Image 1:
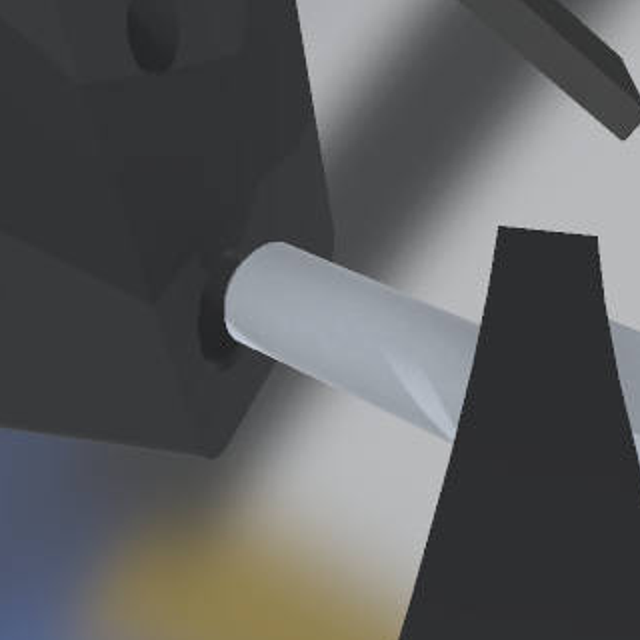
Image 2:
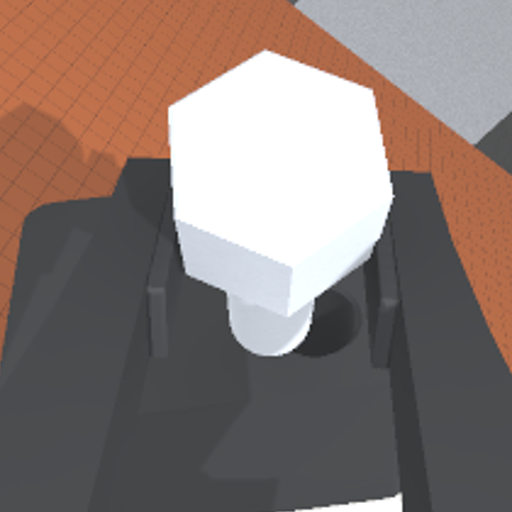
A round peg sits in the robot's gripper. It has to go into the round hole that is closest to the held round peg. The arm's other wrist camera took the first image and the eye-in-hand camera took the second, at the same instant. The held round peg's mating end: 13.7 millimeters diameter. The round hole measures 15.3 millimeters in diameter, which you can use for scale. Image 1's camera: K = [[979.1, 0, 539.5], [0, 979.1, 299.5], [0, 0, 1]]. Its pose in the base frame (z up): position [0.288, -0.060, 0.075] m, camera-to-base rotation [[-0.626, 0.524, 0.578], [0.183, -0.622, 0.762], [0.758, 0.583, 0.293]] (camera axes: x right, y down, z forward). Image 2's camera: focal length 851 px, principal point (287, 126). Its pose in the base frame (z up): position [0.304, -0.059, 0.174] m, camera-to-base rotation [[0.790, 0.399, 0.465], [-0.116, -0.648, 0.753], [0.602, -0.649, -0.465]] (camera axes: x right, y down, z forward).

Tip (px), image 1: (254, 288)
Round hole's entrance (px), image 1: (229, 310)
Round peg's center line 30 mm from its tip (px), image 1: (449, 376)
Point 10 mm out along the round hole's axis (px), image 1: (298, 318)
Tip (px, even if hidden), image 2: (270, 318)
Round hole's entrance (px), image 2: (314, 317)
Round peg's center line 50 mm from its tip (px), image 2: (275, 193)
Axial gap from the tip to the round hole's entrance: 7.2 mm
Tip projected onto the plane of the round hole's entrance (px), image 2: (272, 343)
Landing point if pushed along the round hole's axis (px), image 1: (202, 282)

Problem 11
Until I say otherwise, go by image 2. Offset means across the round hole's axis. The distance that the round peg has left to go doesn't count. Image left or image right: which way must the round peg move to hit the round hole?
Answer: Image right

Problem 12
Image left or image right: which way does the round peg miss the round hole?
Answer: Image left

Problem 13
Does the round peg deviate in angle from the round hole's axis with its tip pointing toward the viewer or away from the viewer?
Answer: Away

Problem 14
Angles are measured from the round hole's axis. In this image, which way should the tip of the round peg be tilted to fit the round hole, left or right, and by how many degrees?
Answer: Right, 3.2 degrees

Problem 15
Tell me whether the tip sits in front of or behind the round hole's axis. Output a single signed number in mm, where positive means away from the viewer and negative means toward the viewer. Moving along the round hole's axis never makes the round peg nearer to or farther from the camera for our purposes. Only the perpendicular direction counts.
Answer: -4.8

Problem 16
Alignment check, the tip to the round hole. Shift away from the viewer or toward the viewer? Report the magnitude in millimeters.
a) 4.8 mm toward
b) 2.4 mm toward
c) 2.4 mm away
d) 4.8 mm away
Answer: d
